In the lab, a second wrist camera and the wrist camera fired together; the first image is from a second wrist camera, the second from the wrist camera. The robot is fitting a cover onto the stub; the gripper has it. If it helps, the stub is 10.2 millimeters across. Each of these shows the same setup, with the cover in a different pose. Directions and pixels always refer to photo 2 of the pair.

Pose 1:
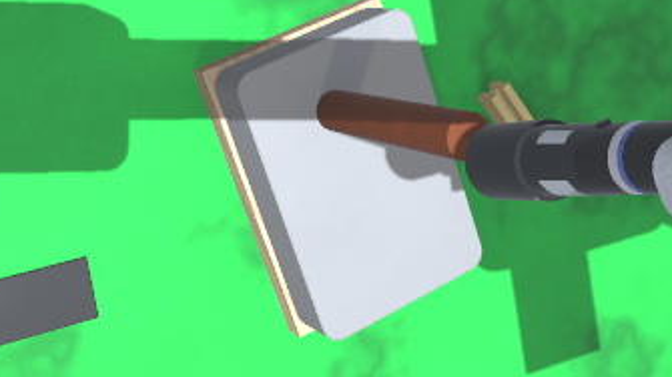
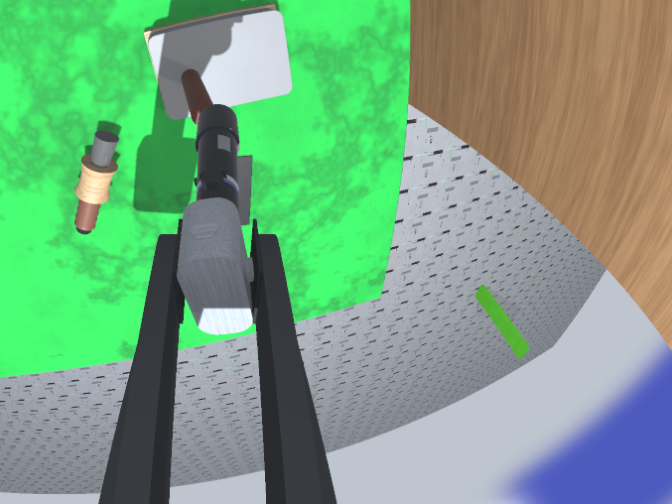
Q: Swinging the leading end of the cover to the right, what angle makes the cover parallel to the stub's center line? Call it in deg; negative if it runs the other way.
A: -10
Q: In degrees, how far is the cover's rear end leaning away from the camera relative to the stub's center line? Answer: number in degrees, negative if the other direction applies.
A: 0
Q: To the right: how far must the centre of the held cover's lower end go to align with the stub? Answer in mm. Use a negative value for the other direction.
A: -3.9

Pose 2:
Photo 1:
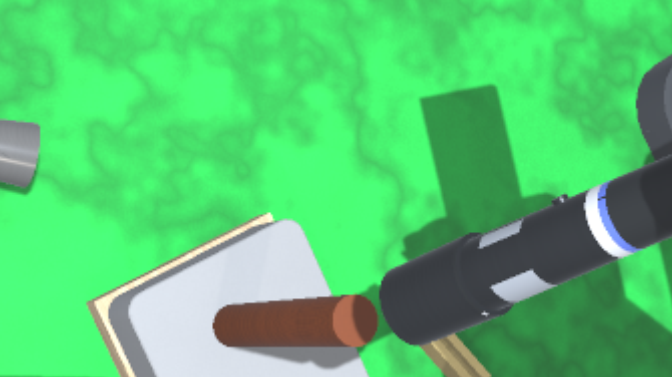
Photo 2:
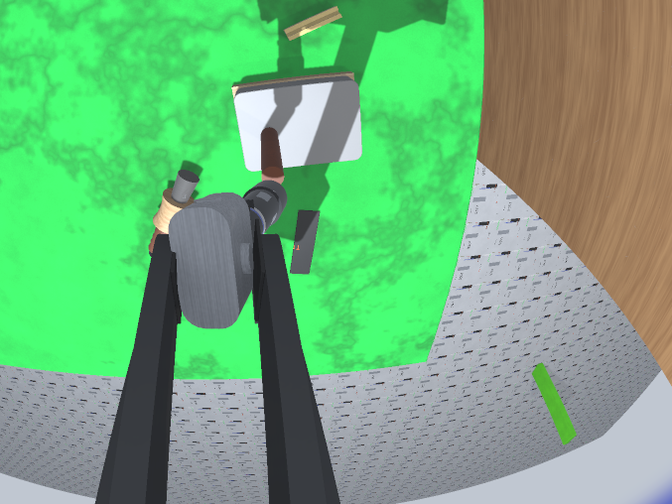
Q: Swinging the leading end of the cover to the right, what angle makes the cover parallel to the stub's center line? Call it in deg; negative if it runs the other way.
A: -9
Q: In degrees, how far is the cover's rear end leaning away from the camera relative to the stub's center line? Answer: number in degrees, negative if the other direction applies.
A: -18
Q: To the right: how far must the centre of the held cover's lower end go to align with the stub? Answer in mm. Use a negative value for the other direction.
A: 2.1

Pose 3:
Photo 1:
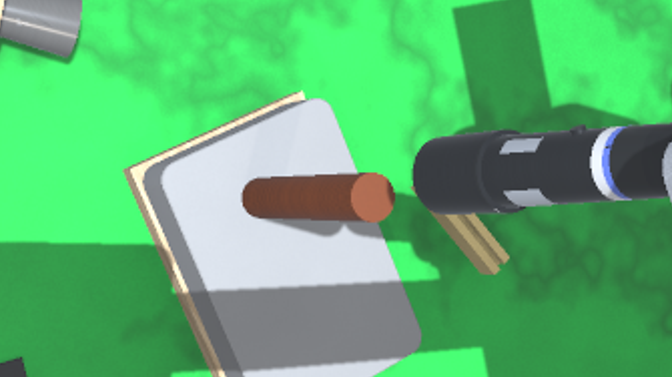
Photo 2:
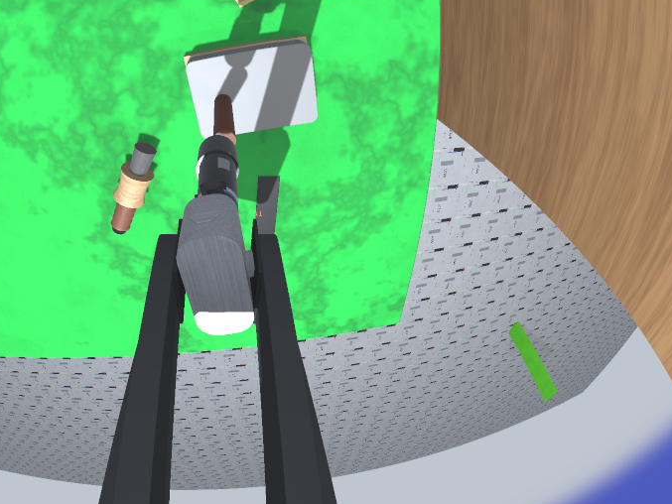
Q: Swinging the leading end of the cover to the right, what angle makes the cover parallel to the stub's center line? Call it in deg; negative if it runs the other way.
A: 0
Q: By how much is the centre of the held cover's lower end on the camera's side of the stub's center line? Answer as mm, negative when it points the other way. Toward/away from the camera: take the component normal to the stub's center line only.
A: 4.2
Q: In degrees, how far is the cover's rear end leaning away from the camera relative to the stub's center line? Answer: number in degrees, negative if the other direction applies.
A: -6
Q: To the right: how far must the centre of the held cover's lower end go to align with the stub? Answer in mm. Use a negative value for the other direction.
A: 3.1

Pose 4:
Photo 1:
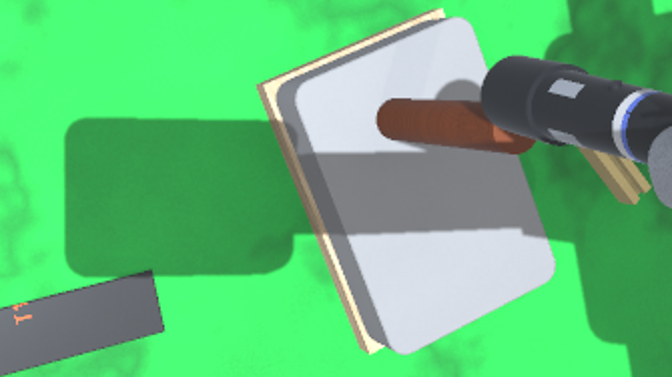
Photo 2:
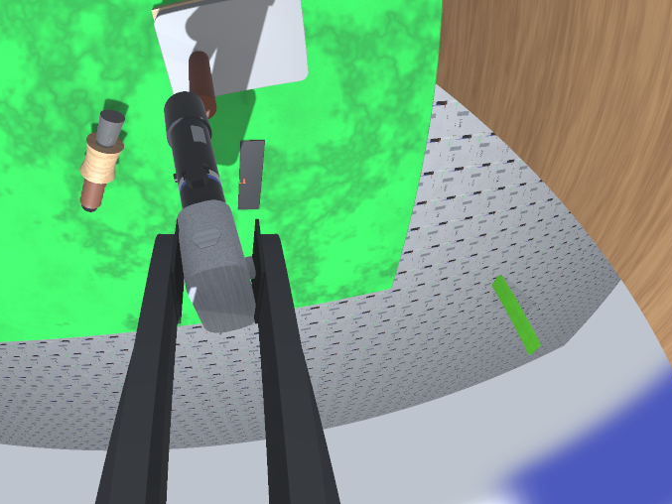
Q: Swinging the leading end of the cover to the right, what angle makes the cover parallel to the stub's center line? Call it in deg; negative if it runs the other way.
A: 6
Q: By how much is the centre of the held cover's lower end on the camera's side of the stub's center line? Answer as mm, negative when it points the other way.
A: 0.3
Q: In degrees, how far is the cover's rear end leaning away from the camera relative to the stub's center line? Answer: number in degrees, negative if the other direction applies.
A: 3
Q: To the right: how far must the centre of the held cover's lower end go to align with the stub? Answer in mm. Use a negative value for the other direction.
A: 6.9

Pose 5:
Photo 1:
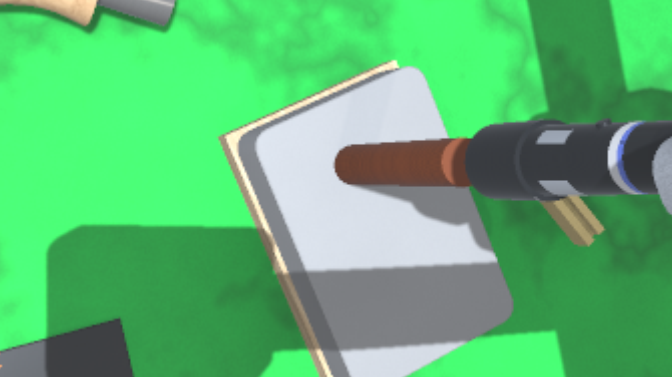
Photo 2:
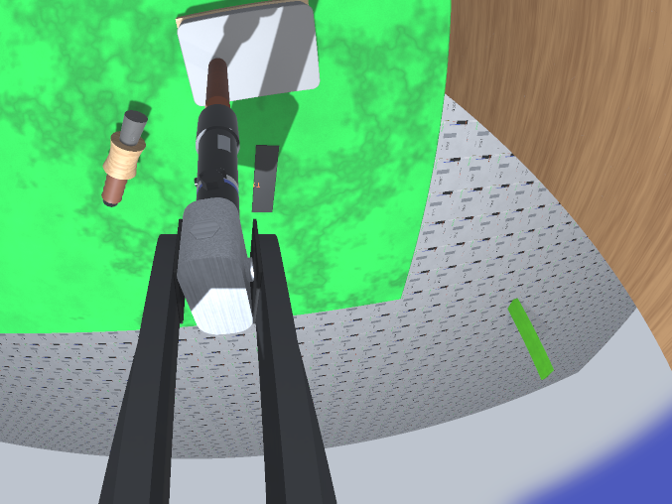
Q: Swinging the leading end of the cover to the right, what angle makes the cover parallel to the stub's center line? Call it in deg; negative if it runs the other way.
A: 0
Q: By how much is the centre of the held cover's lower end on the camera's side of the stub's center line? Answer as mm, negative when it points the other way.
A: 0.0
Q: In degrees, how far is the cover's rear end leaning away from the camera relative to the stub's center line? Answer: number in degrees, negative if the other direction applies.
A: 0
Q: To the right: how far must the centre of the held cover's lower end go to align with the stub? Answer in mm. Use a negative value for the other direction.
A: 0.0

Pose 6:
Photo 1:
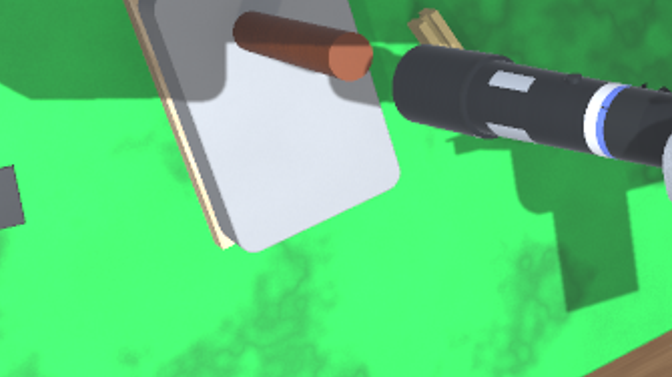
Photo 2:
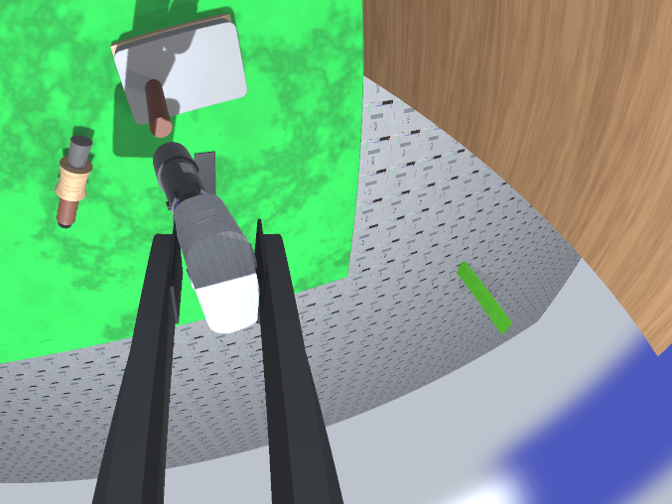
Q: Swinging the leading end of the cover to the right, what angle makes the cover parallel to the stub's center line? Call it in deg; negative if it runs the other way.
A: 4
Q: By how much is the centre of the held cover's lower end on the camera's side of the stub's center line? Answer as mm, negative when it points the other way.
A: -0.2
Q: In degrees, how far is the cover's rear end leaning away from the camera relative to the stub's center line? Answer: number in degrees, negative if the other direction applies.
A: -12
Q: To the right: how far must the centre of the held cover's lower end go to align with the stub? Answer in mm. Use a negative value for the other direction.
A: -1.6
